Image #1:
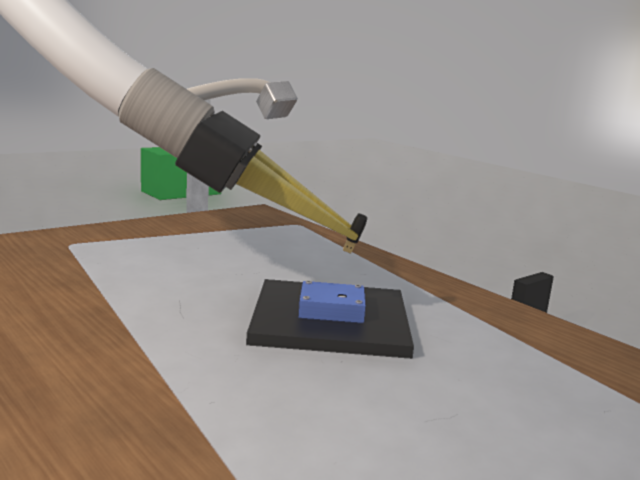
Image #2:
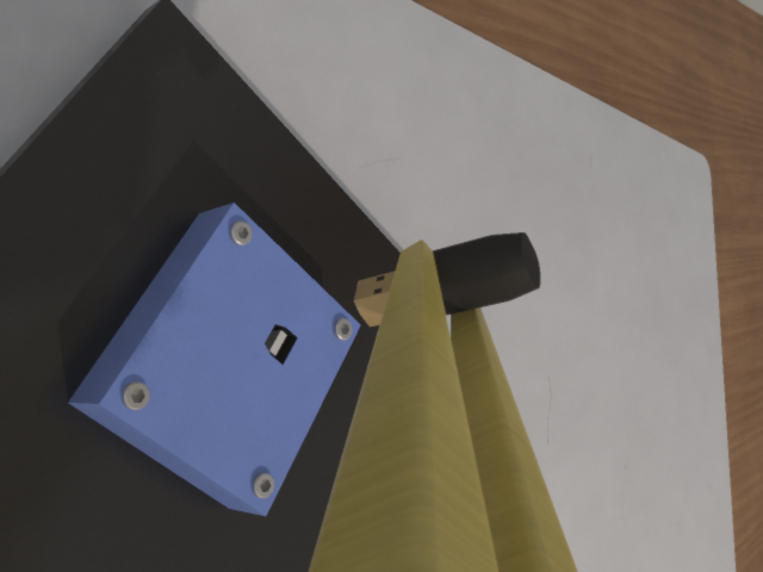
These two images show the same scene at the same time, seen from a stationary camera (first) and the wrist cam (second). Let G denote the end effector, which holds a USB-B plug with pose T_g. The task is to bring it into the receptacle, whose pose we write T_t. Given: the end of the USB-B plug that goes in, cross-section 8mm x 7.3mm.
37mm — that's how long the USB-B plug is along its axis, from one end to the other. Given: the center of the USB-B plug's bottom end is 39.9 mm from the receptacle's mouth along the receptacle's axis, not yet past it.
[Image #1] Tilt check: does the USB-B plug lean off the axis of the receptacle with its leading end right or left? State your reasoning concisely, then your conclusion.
Leading end at [346, 250]
30 mm back along its center line: [359, 222]
If it were straight, that would be at [349, 218]
The difference has a component of 10.2 px right
At about 1.12 px/mm, that's 10.2 / 1.12 = 9.1 mm
Its back end leans asin(9.1 / 30) = 18° that way, so its leading end points left
Answer: left
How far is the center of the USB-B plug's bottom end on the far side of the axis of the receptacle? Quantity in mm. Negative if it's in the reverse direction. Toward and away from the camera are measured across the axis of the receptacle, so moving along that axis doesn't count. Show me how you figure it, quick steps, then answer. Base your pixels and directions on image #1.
Image #1: leading end at [346, 250], receptacle at [342, 295]
Image #2: leading end at [363, 301], receptacle at [280, 342]
Let g be the gap along the axis, d the offset away from image #1's camera, and s the offset to the right in image #1
s ≈ 0.6 mm
In image #1 it looks 41.0 mm out along the axis: 0.93 g + 0.36 d = 41.0
In image #2 it looks 17.8 mm out along the axis: 0.6 g - 0.61 d + 0.51 s = 17.8
Solving: g = 40.0 mm, d = 10.6 mm
Answer: 10.6
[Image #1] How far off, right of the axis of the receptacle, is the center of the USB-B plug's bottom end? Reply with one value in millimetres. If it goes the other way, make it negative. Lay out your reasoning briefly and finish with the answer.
Leading end at [346, 250], receptacle at [342, 295]
Gap along the axis ≈ 39.9 mm
Pushed straight in, it lands at [343, 291]
Its miss has a component of 0.7 px right
Scale that way ≈ 1.09 px/mm
Offset = 0.7 / 1.09 = 0.6 mm
Answer: 0.6
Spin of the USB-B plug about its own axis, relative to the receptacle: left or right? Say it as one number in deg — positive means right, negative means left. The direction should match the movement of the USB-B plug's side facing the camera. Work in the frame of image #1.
0
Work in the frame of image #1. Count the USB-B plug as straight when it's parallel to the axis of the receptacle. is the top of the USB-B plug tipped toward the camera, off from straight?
yes
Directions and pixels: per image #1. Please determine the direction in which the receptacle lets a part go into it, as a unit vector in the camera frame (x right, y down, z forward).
[-0.07, 0.95, 0.29]
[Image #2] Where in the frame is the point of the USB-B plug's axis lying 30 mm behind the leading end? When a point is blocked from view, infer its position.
[498, 268]
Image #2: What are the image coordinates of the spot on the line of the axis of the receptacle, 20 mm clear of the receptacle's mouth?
[331, 339]
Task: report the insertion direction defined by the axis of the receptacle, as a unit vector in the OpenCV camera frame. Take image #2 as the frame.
[-0.70, 0.10, 0.70]
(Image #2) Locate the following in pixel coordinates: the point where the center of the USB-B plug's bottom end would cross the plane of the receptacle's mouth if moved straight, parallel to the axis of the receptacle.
[253, 314]
